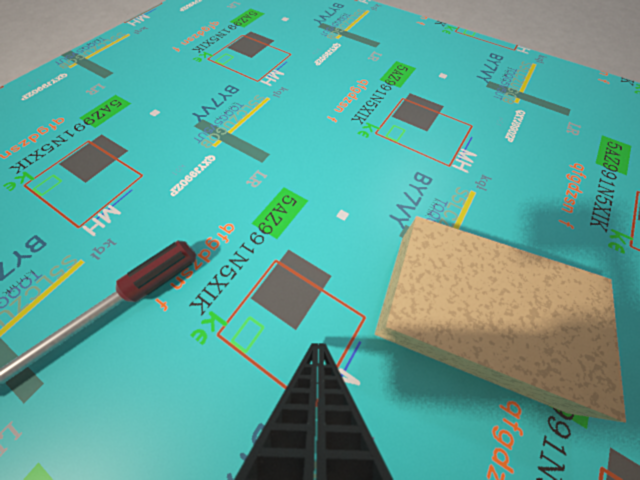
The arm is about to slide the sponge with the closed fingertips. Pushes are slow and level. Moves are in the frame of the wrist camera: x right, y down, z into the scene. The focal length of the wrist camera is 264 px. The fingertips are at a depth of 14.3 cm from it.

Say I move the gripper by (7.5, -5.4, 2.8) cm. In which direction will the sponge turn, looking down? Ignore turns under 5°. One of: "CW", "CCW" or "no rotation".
CW

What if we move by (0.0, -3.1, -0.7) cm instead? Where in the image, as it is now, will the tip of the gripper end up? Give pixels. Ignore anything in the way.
(318, 291)
